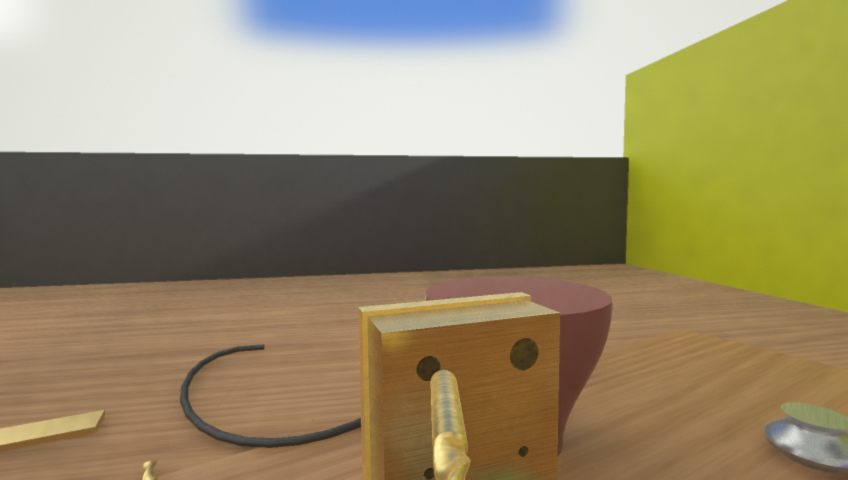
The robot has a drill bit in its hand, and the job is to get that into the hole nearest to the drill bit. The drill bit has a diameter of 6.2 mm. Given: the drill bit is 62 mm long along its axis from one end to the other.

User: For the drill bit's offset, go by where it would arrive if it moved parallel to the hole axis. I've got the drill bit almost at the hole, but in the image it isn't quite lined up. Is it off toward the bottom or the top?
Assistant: top

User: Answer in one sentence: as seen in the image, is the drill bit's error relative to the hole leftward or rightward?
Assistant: Its error is leftward.

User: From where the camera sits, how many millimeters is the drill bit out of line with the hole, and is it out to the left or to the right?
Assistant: 2 mm, to the left

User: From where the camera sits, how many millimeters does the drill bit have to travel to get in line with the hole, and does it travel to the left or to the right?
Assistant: 2 mm, to the right

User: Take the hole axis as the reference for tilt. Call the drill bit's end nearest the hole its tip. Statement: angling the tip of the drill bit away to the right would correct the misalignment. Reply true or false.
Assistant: false

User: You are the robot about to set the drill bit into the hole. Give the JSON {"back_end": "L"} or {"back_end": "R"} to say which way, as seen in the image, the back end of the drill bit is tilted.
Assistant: {"back_end": "L"}

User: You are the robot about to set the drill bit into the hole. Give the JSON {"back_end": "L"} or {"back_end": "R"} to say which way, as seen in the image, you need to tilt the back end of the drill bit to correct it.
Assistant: {"back_end": "R"}
